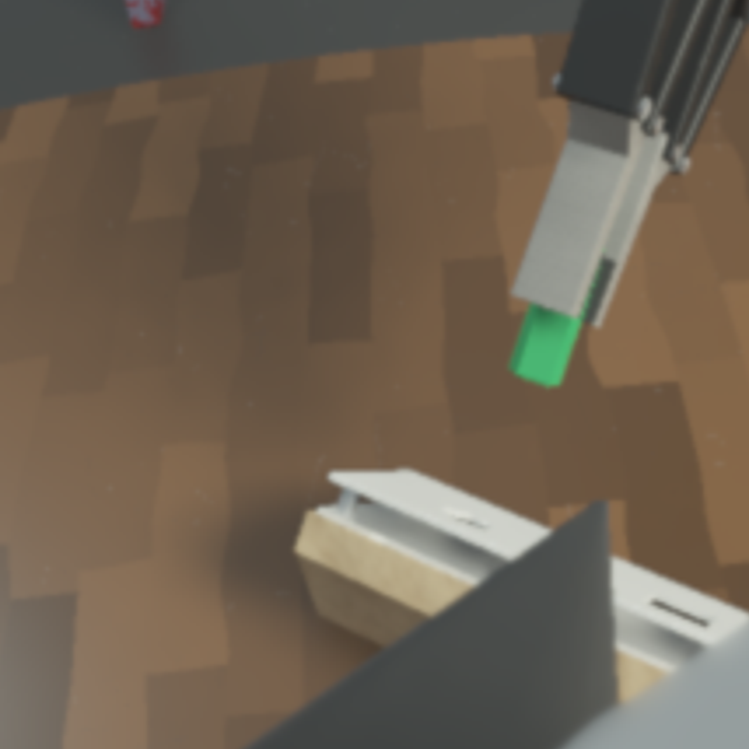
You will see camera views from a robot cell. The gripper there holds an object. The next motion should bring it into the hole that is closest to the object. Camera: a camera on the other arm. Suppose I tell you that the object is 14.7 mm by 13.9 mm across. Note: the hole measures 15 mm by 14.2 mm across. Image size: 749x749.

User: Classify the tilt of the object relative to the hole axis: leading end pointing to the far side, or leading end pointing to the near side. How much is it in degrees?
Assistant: Far side, 4°
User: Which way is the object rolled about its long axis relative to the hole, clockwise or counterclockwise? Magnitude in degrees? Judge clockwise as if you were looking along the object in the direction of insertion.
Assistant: Unclear from this view: probably between 18° clockwise and 12° counterclockwise. I'd look again from closer, or from another side.
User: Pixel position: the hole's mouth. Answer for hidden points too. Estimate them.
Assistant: [468, 519]
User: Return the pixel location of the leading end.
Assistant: [532, 378]
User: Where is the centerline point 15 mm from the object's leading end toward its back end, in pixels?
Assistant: [550, 326]
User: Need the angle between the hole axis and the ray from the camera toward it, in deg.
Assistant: 79°
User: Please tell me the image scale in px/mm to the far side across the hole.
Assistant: 0.6
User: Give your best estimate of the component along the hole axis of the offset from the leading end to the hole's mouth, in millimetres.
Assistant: 44.0 mm
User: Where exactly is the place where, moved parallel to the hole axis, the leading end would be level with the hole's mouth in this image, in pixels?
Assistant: [477, 529]
